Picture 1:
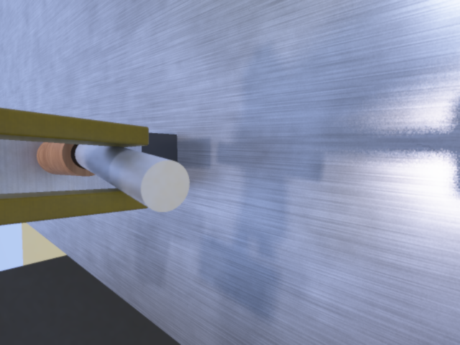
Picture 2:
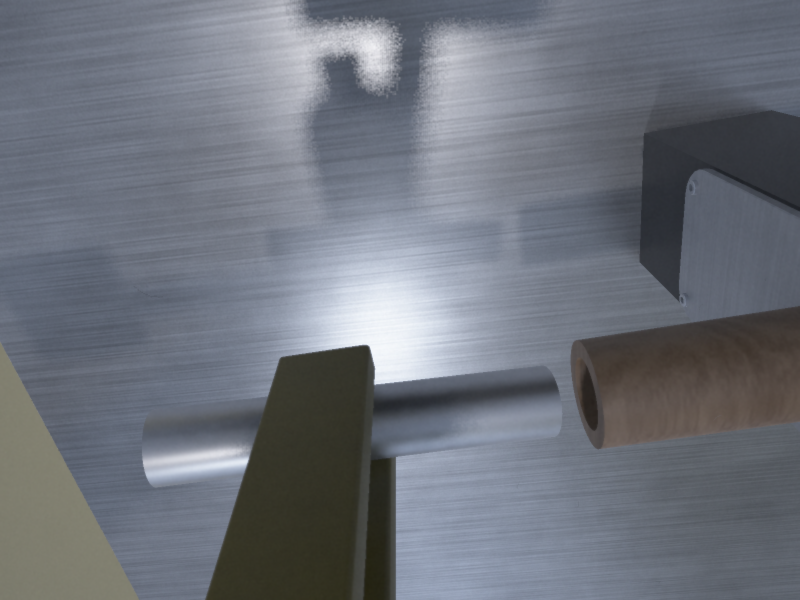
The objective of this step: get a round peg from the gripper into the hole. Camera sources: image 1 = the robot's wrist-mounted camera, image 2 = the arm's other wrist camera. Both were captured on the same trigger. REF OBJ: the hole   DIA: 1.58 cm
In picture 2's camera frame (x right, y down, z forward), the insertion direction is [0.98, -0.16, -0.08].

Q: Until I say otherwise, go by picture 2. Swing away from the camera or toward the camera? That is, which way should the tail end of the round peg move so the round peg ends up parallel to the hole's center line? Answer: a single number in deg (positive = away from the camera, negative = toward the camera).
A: +11

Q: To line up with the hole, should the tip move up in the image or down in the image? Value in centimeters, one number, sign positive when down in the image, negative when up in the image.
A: -0.03

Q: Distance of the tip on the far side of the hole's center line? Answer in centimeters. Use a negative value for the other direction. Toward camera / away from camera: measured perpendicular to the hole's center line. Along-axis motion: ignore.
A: -0.07

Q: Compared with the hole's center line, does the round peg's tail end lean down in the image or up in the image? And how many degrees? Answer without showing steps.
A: up, 1 deg

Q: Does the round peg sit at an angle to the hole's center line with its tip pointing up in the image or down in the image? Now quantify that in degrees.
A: down, 1 deg
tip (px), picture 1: (92, 154)
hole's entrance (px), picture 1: (87, 154)
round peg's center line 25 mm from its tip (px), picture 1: (107, 160)
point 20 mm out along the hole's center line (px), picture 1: (103, 153)
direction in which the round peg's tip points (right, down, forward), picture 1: [-0.65, -0.16, 0.75]
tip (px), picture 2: (547, 400)
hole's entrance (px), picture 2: (586, 393)
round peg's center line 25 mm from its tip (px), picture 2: (433, 414)
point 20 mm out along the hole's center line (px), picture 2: (493, 407)
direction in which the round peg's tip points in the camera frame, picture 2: [0.99, -0.10, 0.11]
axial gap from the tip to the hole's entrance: 0.84 cm
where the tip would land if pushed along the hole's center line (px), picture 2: (587, 395)
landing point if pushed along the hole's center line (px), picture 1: (85, 154)
